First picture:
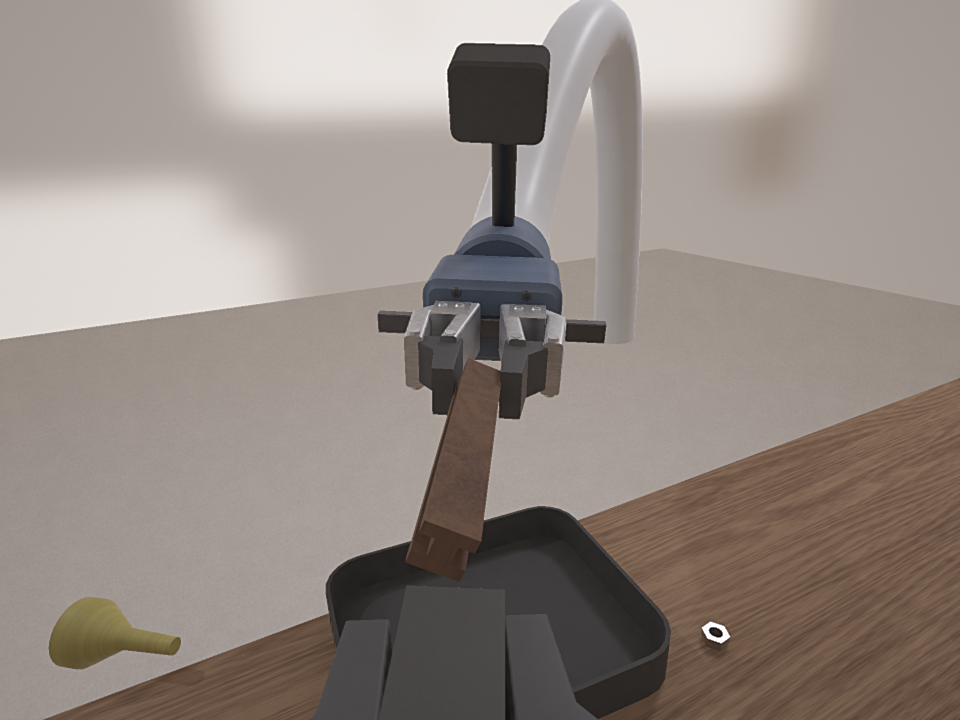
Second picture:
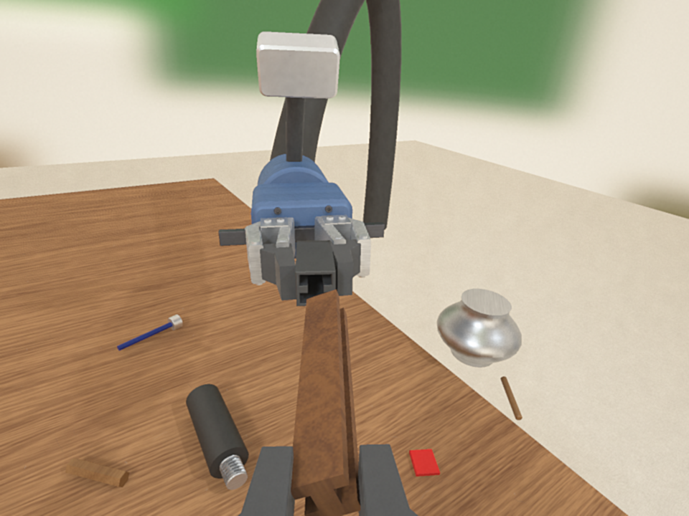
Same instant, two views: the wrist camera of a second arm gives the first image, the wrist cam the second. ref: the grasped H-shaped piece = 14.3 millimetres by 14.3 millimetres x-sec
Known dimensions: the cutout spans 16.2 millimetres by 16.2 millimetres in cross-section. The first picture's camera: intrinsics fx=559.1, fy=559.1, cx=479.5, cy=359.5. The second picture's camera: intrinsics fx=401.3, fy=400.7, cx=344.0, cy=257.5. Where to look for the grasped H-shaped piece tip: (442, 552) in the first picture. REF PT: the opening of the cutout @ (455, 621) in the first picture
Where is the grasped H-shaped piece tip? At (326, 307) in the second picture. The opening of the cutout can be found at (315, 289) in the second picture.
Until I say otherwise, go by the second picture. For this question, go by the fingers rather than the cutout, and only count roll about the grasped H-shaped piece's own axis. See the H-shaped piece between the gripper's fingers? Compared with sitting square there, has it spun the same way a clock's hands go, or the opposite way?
It has spun the opposite way to a clock's hands, by 21°.

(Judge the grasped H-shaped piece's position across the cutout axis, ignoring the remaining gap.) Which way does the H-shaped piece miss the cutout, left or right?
right

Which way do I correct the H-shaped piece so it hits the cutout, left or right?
left

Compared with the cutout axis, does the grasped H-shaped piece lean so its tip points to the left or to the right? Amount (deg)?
3° right

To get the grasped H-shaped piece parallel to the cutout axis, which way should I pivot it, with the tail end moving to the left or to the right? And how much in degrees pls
3° right

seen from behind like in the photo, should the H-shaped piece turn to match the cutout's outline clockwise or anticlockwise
clockwise

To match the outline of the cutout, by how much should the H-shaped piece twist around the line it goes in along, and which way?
Clockwise, 21°.

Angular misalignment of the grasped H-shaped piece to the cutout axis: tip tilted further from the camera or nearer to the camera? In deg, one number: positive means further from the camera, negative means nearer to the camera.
0
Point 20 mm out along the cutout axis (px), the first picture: (462, 551)
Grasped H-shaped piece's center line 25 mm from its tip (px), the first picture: (455, 487)
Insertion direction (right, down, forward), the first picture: [-0.04, 0.41, -0.91]
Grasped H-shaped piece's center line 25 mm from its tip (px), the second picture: (326, 339)
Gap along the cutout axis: 0.019 m
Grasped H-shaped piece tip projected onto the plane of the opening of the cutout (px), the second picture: (325, 287)
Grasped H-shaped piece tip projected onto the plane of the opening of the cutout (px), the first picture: (433, 617)
